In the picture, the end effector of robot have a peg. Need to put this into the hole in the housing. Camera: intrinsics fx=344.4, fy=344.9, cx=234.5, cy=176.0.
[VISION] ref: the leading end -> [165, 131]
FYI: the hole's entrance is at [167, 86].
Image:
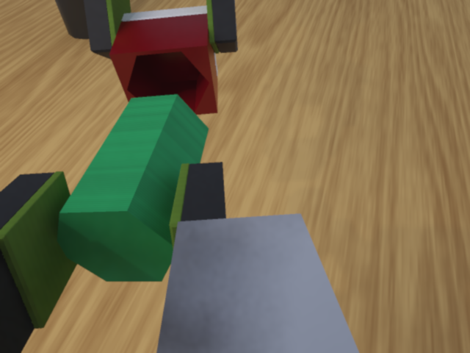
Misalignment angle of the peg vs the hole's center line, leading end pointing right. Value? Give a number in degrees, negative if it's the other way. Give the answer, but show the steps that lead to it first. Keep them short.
Leading end at [165, 131]
30 mm back along its center line: [138, 196]
If it were straight, that would be at [154, 207]
The difference has a component of 17.8 px left
At about 3.86 px/mm, that's 17.8 / 3.86 = 4.6 mm
Its back end leans asin(4.6 / 30) = 9° that way, so its leading end points right
Answer: 9
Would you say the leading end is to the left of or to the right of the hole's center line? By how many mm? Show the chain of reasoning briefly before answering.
Leading end at [165, 131], hole at [167, 86]
Gap along the axis ≈ 24.3 mm
Pushed straight in, it lands at [171, 85]
Its miss has a component of 3.3 px right
Scale that way ≈ 2.76 px/mm
Offset = 3.3 / 2.76 = 1.2 mm
Answer: 1.2 mm right
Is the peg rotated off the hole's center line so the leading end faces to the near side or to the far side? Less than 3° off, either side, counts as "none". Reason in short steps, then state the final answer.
If it were straight, the peg would be seen about 44° from end-on
It's seen about 38° from end-on
Its back end leans 44 - 38 = 6° to the near side, so its leading end points to the far side
Answer: far side
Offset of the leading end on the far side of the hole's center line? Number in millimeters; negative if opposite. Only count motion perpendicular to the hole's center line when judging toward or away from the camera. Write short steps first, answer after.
Leading end at [165, 131], hole at [167, 86]
Gap along the axis ≈ 24.3 mm
Pushed straight in, it lands at [171, 85]
Its miss has a component of 1.1 px to the near side
Scale that way ≈ 2.21 px/mm
Offset = 1.1 / 2.21 = 0.5 mm
Answer: -0.5
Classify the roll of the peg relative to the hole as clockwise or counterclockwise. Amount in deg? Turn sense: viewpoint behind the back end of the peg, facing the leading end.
3° counterclockwise
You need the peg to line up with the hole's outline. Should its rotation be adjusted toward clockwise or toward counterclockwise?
It should be adjusted toward clockwise.
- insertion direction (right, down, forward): [-0.03, -0.77, 0.63]
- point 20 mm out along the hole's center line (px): [162, 122]
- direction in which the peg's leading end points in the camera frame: [0.09, -0.66, 0.74]
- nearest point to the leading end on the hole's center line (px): [161, 131]
